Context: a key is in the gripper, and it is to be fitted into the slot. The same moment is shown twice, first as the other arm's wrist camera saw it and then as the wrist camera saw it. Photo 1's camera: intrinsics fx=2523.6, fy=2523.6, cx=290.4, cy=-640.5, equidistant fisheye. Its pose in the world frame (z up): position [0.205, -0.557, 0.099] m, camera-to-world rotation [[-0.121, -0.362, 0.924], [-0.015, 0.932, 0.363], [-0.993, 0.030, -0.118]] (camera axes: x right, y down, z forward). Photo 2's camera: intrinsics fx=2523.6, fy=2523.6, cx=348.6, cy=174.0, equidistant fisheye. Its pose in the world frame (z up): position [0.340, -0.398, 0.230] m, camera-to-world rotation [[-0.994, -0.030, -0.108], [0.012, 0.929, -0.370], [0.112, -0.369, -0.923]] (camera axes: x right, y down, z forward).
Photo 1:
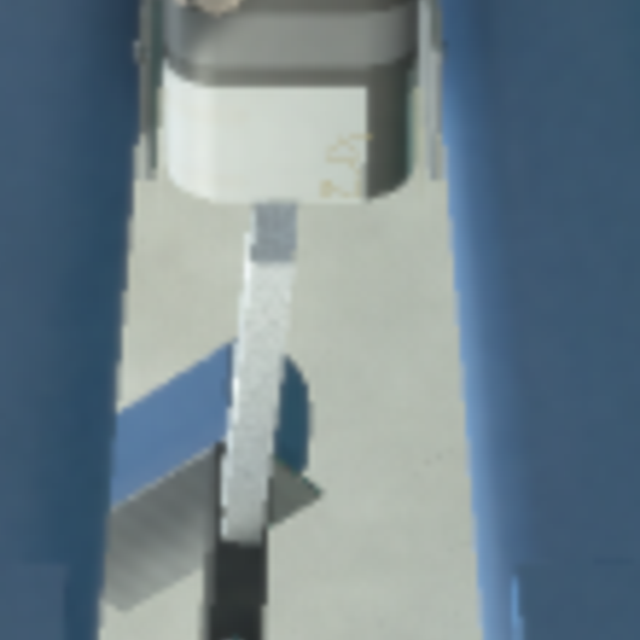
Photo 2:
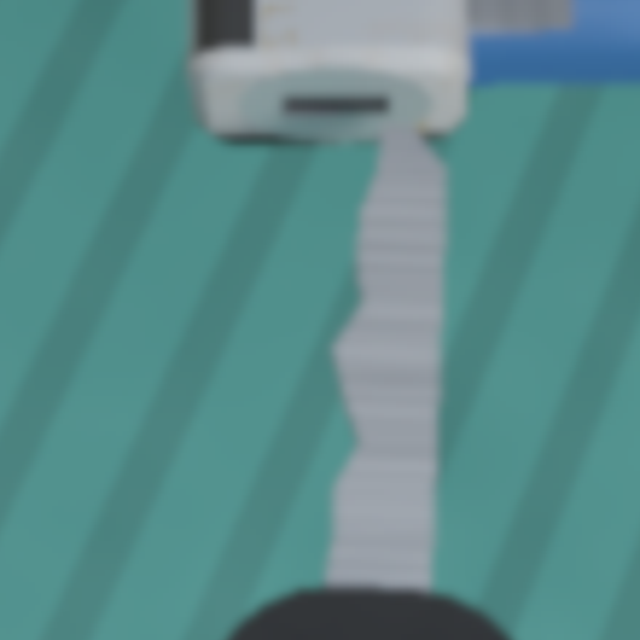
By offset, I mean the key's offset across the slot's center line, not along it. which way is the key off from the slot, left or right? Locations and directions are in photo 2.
right
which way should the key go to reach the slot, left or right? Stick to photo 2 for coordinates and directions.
left
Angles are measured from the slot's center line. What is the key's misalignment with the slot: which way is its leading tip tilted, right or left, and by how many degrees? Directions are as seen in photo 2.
Right, 3 degrees
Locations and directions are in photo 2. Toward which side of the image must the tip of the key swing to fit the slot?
Left
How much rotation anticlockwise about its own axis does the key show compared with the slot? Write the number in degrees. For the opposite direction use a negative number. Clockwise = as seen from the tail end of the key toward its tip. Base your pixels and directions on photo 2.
0
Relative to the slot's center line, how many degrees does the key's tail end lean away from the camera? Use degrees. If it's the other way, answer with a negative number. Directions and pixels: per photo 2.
-5
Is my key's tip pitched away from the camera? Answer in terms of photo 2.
Yes.
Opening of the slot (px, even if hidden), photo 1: (281, 123)
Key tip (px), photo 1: (276, 191)
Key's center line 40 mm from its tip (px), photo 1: (232, 594)
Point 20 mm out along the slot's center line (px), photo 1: (281, 360)
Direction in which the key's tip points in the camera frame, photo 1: [0.08, -0.90, -0.42]
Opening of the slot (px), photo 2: (336, 105)
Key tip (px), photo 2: (397, 134)
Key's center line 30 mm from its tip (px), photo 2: (375, 596)
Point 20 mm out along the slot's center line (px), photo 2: (338, 410)
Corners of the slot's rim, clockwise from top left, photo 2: (281, 96), (390, 95), (389, 113), (282, 114)
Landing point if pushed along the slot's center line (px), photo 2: (396, 102)
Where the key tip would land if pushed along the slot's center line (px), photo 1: (276, 163)
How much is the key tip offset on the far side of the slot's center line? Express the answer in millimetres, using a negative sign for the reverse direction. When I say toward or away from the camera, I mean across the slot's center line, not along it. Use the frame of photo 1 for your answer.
-4
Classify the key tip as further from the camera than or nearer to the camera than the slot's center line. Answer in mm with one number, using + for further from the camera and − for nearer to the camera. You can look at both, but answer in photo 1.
-4
